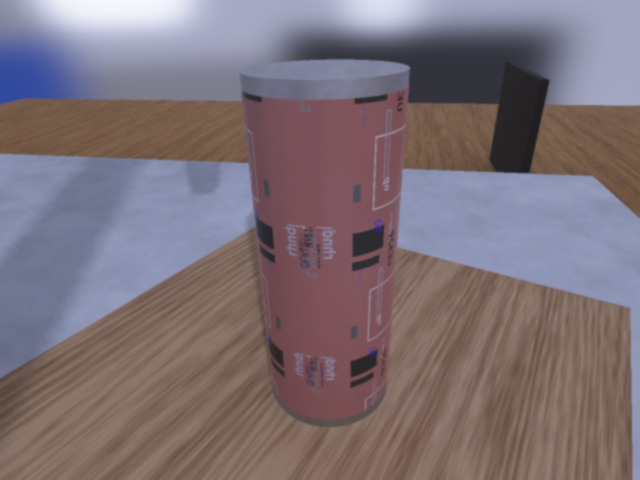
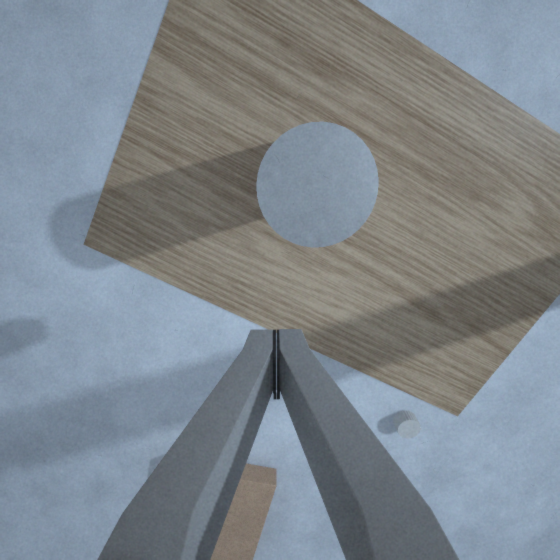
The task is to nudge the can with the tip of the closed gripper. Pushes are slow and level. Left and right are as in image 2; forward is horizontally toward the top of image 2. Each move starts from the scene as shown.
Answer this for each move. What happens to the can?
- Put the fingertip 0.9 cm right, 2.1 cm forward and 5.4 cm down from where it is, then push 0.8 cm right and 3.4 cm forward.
It starts to tip over.
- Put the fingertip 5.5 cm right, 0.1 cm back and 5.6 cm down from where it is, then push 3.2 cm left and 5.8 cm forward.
It starts to tip over.
